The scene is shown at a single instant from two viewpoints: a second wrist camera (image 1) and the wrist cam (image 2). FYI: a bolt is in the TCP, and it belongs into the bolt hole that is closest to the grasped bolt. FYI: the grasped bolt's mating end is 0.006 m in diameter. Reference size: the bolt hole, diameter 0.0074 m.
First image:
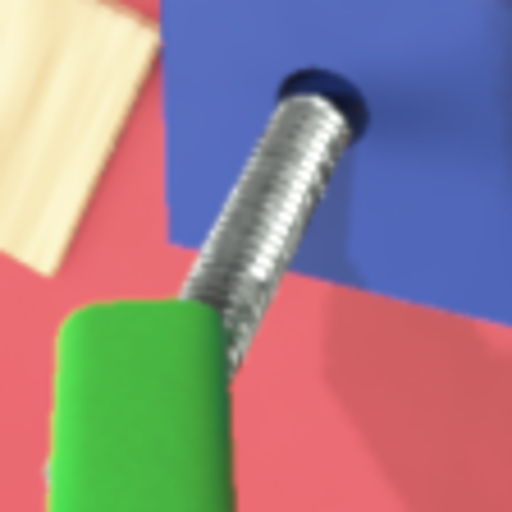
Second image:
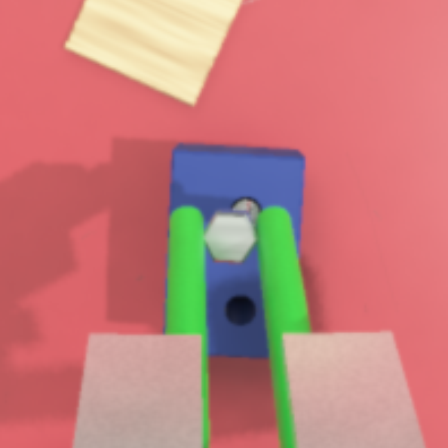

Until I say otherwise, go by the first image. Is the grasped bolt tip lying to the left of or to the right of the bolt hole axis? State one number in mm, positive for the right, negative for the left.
0
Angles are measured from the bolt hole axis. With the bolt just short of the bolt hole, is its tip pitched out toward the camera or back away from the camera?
Out toward the camera
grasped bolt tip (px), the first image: (312,124)
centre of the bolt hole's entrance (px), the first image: (322,109)
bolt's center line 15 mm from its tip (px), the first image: (243,263)
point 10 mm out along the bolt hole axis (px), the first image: (280,188)
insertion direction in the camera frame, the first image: [0.37, -0.66, 0.66]
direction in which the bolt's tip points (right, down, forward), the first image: [0.38, -0.72, 0.59]
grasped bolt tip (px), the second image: (246,213)
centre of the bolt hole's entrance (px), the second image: (246,212)
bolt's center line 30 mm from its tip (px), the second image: (233,232)
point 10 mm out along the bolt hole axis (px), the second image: (246,219)
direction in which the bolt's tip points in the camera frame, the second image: [0.14, -0.05, 0.99]
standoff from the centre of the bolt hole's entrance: 2 mm
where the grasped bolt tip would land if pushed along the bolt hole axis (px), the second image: (246,212)
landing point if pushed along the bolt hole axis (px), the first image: (321,109)
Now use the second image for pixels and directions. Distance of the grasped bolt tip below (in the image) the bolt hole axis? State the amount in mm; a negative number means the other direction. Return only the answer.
0
